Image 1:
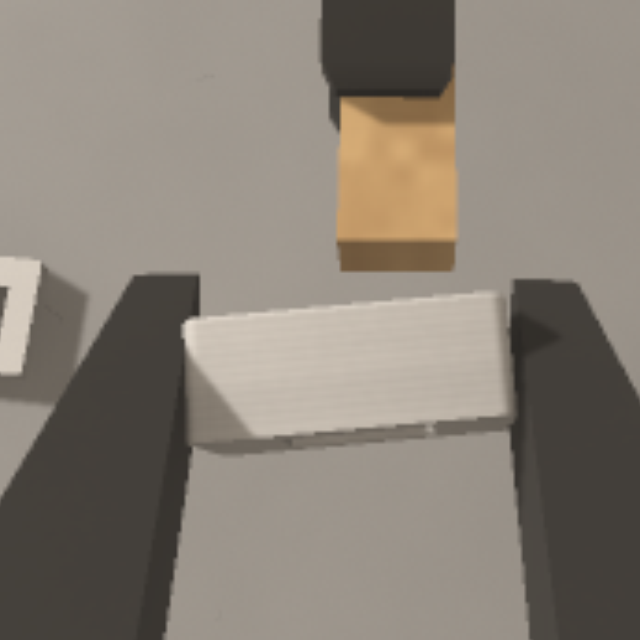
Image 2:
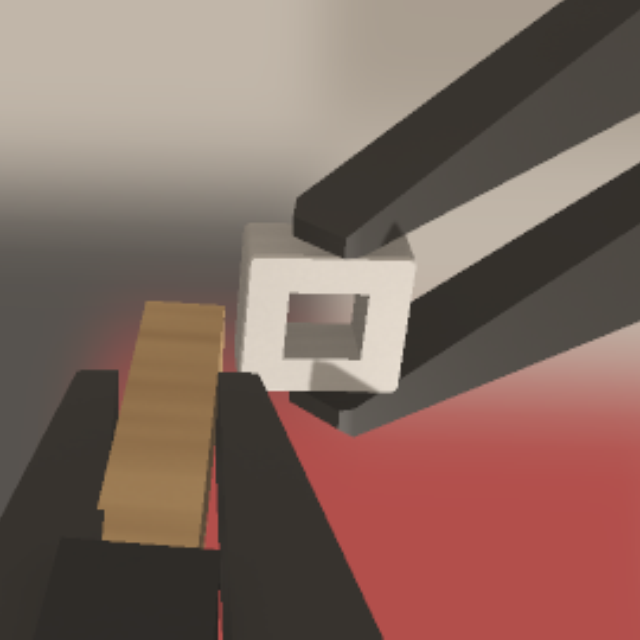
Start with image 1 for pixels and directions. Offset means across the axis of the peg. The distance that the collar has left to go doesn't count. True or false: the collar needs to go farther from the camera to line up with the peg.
True
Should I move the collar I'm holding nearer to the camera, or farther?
I should move it farther.
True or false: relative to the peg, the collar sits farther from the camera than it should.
False
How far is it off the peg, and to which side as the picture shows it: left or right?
3 mm to the left
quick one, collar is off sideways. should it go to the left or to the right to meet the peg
to the right
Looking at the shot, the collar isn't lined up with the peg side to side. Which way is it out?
Left
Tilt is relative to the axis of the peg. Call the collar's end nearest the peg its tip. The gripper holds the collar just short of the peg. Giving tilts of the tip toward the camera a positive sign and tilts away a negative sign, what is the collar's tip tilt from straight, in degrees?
+7°
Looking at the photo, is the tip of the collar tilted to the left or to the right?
To the left.
